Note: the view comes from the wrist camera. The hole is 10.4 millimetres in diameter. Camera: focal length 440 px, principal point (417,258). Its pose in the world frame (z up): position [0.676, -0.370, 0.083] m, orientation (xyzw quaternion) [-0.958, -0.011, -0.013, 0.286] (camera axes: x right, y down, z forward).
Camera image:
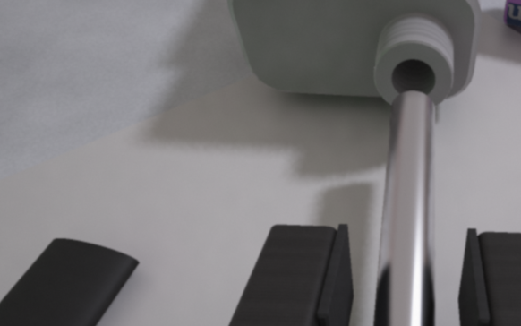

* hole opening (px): (413,79)
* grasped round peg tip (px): (412,110)
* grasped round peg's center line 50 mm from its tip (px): (405,307)
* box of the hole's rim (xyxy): [391, 59, 435, 98]
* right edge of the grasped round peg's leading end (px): (434,111)
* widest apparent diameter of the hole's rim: 44 px
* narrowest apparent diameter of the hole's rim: 39 px
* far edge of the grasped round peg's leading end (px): (411,127)
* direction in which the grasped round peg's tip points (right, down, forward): [0.02, -0.84, 0.55]
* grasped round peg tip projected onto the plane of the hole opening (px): (414,87)
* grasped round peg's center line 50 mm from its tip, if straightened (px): (398,306)
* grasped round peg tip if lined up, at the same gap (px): (411,101)
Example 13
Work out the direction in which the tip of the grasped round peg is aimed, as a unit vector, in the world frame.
[0.01, 1.00, 0.00]
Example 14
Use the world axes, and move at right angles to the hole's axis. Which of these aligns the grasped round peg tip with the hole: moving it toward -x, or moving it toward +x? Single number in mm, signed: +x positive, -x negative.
-0.3
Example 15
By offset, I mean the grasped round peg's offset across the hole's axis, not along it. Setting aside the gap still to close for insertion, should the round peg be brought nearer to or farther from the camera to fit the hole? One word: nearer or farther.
nearer
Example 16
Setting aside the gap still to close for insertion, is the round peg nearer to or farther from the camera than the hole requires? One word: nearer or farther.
farther
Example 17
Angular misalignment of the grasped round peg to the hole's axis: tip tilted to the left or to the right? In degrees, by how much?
left, 1°
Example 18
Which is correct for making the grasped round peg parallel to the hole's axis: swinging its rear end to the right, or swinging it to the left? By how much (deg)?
left, 1°
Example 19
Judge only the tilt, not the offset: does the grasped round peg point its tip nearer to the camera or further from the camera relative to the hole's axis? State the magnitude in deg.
0°
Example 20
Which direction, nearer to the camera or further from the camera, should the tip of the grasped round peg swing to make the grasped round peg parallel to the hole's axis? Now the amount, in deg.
0°
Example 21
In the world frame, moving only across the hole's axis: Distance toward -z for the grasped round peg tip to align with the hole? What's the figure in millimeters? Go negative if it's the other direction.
-2.2
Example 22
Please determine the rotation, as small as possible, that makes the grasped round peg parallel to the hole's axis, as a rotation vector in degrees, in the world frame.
[0, 0, -1]
